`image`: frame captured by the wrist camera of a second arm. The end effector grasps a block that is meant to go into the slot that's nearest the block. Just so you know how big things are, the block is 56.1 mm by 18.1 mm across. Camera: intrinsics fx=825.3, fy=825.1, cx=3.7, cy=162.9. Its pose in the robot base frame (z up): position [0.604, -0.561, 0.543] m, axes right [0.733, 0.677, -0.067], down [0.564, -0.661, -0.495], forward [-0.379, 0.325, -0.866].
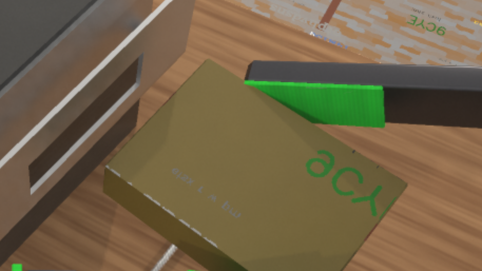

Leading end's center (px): [154, 123]
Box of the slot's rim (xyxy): [28, 51, 144, 195]
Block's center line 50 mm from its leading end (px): [280, 209]
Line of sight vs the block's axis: 75 degrees
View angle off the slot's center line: 71 degrees
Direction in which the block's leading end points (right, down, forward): [-0.74, -0.57, 0.37]
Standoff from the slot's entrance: 13.7 mm
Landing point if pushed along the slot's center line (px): [123, 102]
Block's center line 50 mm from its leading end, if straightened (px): [280, 209]
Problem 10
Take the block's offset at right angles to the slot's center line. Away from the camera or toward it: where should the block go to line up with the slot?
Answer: Toward it
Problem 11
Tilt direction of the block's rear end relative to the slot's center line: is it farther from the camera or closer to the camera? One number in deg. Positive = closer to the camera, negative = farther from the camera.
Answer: -1
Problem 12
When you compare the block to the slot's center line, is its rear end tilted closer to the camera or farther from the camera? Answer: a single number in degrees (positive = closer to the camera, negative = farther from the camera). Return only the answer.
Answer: -1
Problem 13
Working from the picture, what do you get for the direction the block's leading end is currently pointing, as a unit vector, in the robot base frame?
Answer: [-1.00, 0.00, 0.01]
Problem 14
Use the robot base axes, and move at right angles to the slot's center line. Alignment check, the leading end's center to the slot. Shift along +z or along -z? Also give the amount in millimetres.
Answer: +z, 10.3 mm
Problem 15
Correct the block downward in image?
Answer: Yes
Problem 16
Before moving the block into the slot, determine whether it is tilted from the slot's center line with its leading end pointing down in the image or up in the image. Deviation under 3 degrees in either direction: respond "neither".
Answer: neither
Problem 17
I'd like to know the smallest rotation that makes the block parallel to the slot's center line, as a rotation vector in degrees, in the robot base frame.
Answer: [0, -1, 0]
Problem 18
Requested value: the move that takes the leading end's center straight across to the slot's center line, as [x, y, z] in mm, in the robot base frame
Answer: [0.0, -19.6, 10.3]
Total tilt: 1 degree
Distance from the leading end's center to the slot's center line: 22.2 mm
